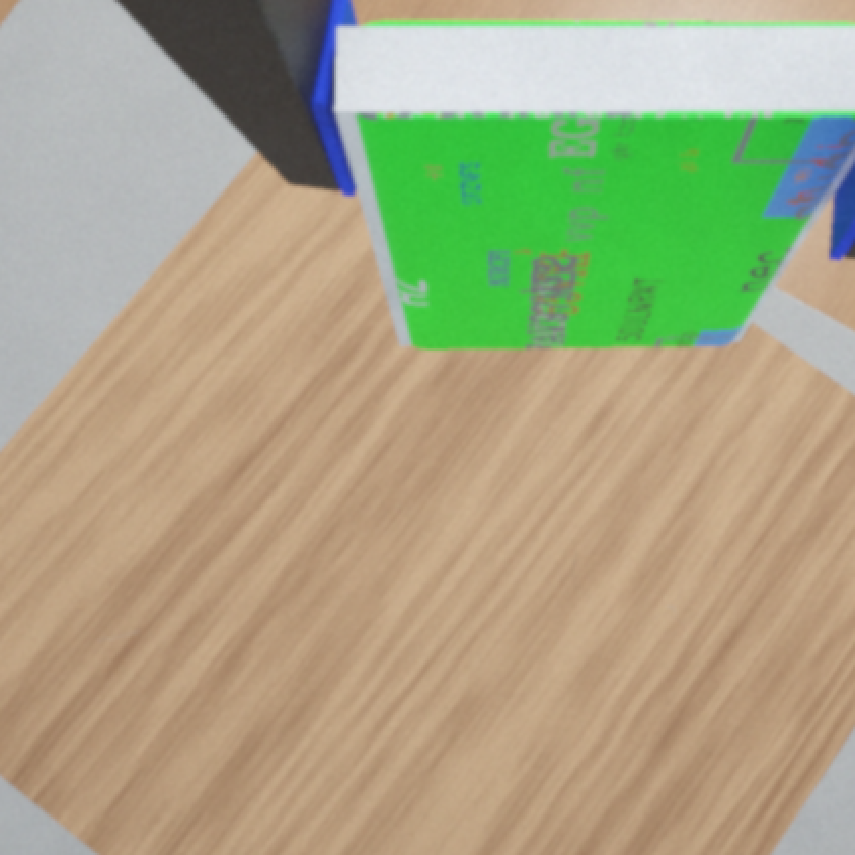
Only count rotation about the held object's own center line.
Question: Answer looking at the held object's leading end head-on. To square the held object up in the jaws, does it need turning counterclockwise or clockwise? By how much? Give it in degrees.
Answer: Counterclockwise, 9°
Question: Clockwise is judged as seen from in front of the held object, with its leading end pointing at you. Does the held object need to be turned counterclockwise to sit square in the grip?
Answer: Yes
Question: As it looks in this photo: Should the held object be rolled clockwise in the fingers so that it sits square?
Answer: Yes
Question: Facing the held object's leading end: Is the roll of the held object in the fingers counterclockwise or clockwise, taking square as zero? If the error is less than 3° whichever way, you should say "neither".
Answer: Clockwise
